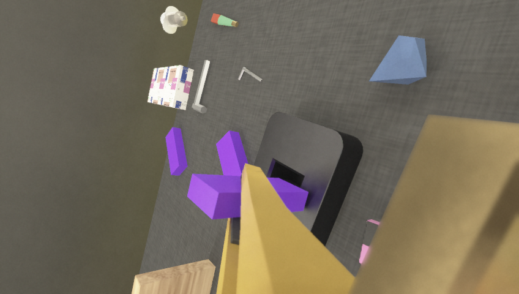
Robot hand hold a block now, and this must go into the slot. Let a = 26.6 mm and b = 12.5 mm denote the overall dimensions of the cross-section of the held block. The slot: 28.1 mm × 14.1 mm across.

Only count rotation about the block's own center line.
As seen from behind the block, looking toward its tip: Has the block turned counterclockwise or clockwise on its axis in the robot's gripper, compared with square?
Counterclockwise
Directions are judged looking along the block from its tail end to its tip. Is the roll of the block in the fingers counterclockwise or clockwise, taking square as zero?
Counterclockwise
